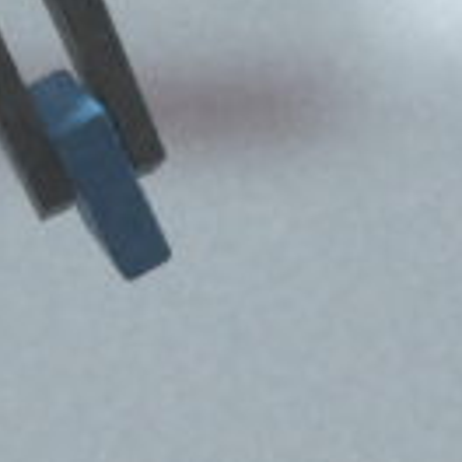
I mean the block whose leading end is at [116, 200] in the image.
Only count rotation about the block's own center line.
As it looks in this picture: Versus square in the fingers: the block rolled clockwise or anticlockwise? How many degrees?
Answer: Anticlockwise, 6°
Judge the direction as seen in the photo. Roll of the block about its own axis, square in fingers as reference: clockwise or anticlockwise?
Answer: Anticlockwise
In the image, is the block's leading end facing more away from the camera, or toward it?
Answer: Toward
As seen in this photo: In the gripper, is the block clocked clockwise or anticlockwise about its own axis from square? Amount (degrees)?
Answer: Anticlockwise, 6°
